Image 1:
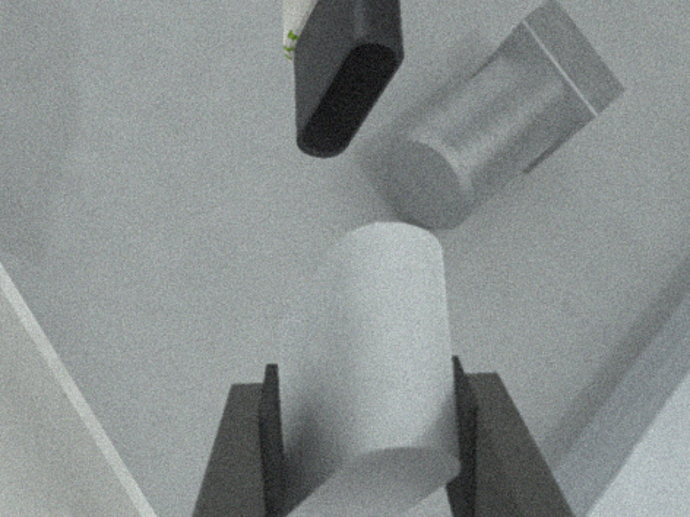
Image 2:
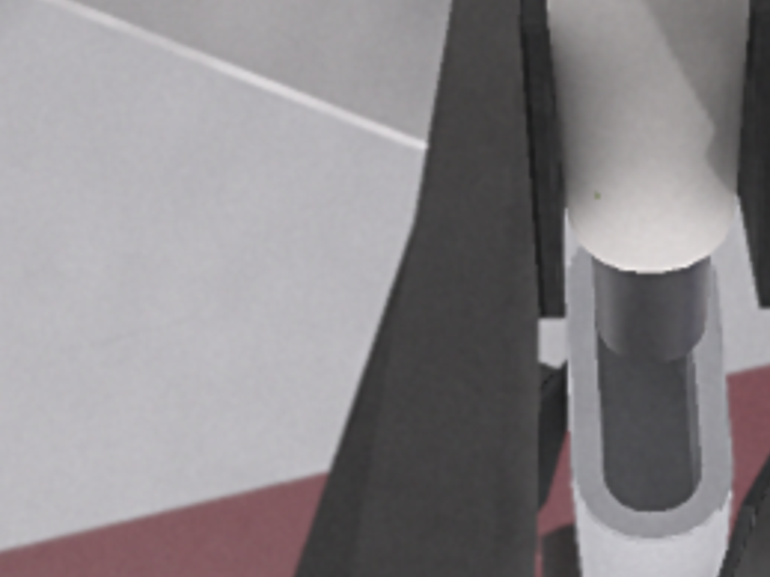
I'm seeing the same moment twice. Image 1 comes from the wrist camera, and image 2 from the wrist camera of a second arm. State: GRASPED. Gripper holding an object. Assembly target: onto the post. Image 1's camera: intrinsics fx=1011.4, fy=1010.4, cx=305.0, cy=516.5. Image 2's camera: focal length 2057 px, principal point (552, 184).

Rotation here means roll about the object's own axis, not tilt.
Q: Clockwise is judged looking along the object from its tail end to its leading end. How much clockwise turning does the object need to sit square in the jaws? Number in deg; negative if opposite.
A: -25
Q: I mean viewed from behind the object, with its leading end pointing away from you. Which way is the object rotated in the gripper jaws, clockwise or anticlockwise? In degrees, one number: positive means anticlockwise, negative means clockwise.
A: -25
